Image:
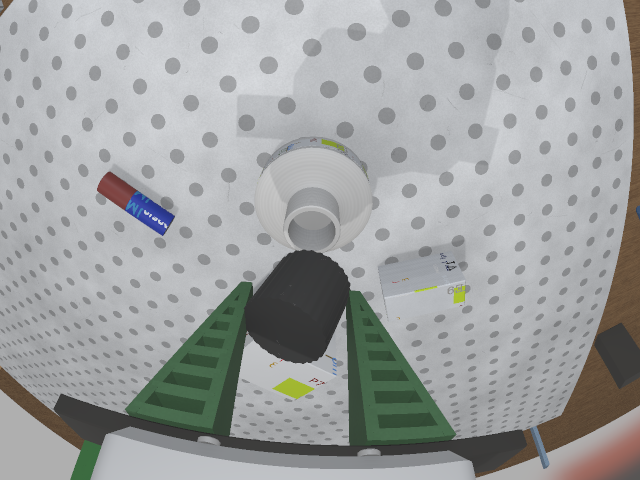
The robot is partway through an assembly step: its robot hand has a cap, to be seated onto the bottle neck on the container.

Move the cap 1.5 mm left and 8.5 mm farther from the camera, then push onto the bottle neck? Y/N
No. That move goes the wrong way. Swing the cap's back end 19.4 deg right, pivoting on its leading end. Move the cap 1.5 mm left and 8.5 mm closer to the camera. Then guide it straight on.
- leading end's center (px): (313, 282)
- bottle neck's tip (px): (311, 231)
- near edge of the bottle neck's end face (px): (312, 207)
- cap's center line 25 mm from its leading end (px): (286, 326)
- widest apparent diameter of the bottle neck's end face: 55 px
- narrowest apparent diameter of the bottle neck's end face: 47 px
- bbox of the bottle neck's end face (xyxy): [284, 207, 339, 254]
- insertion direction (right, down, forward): [0.01, -0.54, 0.84]
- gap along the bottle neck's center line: 23.4 mm
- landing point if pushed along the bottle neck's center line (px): (314, 248)
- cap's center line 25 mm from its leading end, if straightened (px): (311, 332)
